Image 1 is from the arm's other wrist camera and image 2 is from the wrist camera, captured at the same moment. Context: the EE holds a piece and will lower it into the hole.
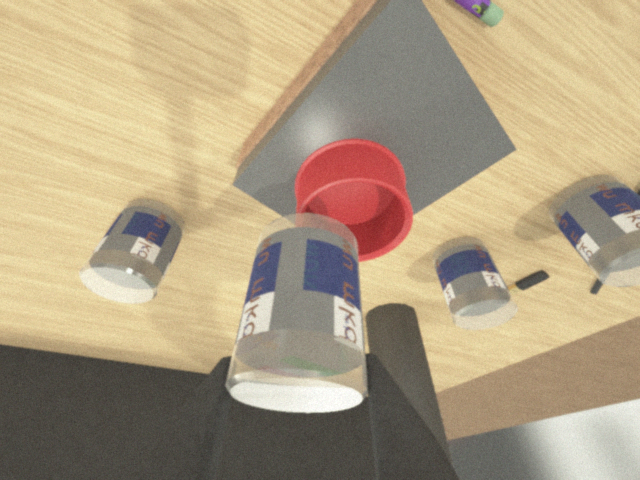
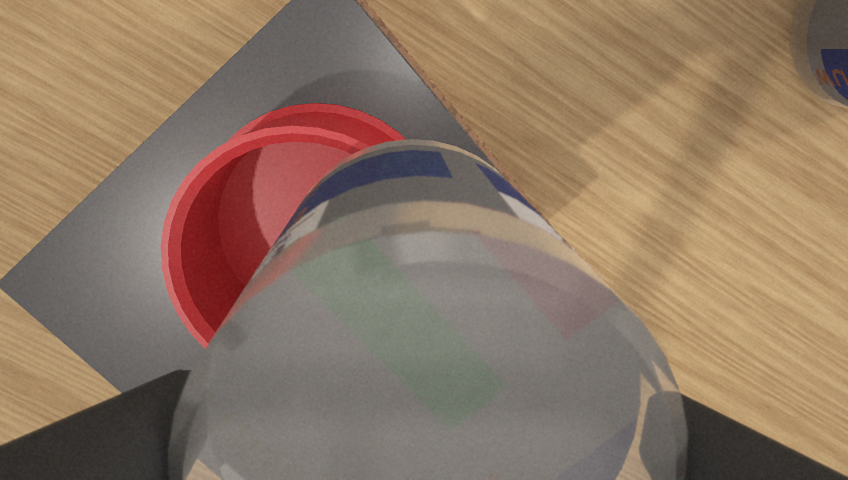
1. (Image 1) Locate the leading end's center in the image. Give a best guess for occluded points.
(308,246)
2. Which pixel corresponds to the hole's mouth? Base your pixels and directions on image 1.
(353,226)
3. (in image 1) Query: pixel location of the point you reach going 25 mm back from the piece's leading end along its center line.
(305,287)
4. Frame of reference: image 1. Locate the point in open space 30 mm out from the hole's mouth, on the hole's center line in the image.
(358,273)
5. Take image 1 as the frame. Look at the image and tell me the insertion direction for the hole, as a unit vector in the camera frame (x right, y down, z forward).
[0.00, -0.73, 0.68]
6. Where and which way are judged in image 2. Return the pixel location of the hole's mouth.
(302,266)
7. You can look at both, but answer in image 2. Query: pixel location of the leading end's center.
(412,262)
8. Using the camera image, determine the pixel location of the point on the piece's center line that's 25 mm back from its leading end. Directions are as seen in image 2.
(417,309)
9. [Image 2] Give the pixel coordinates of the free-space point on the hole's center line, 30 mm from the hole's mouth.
(271,325)
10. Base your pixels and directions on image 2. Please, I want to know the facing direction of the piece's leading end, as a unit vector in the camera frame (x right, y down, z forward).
[-0.06, -0.28, 0.96]
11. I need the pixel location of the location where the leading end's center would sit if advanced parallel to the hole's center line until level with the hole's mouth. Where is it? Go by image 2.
(413,250)
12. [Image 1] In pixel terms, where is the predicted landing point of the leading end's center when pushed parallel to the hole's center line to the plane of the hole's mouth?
(308,235)
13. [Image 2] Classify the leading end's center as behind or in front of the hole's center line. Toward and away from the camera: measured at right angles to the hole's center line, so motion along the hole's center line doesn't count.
in front
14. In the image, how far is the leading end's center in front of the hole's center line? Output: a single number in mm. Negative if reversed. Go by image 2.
10.2
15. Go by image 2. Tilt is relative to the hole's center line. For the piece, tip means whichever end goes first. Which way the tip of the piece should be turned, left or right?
It should be turned to the right.
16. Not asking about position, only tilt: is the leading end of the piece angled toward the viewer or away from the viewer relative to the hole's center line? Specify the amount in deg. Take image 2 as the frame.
2 degrees away
